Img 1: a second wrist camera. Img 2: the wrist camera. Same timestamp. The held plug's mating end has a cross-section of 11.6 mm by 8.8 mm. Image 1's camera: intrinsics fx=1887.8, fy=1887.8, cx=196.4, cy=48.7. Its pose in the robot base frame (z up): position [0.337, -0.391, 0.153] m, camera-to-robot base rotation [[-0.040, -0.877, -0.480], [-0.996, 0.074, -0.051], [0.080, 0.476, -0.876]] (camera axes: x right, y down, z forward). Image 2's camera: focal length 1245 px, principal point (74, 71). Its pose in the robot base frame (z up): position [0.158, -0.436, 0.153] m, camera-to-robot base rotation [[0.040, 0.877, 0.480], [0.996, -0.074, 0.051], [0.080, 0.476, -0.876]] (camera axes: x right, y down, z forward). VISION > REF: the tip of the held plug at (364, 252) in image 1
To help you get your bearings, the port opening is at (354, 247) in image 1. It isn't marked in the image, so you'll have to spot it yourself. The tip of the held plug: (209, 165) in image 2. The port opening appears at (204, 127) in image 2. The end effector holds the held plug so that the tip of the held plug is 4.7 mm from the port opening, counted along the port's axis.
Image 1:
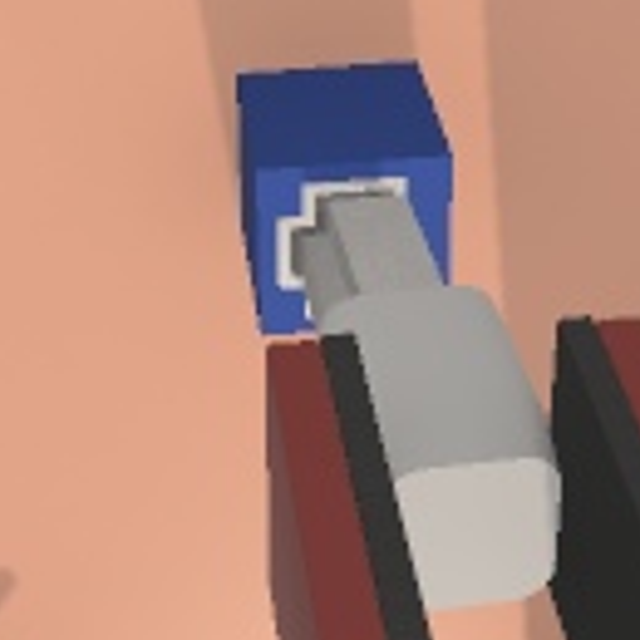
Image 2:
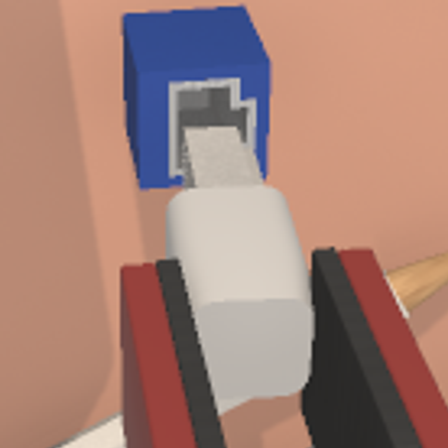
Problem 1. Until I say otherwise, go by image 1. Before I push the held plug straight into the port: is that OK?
No. Tilt the held plug's tail end 3° to the left, pivoting on its leading end. Shift the held plug 0.7 mm to the left and 2.6 mm further from the camera. Then push it straight in.
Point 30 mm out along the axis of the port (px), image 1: (416, 478)
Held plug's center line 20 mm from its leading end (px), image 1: (420, 401)
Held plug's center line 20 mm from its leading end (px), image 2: (230, 262)
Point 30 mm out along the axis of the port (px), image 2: (251, 271)
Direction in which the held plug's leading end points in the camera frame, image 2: [-0.03, -0.48, 0.88]
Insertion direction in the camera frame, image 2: [-0.08, -0.48, 0.88]
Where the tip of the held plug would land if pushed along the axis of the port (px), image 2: (202, 145)
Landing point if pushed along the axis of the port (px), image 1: (356, 222)

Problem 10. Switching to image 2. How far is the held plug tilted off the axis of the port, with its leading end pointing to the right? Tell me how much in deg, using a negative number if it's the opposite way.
3

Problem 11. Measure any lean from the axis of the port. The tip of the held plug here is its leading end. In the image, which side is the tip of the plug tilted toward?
Right
